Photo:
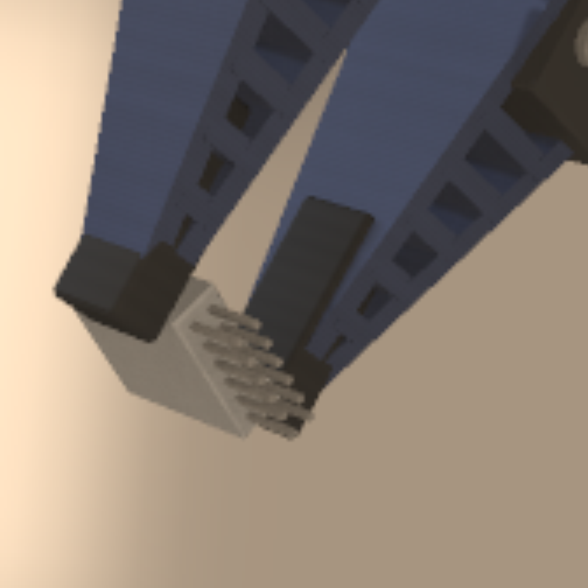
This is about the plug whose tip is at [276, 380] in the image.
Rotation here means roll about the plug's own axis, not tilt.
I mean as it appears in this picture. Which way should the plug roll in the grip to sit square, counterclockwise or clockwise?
counterclockwise

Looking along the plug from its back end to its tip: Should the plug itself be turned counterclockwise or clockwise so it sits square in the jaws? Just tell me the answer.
clockwise

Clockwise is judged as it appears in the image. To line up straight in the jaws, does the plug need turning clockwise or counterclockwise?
counterclockwise
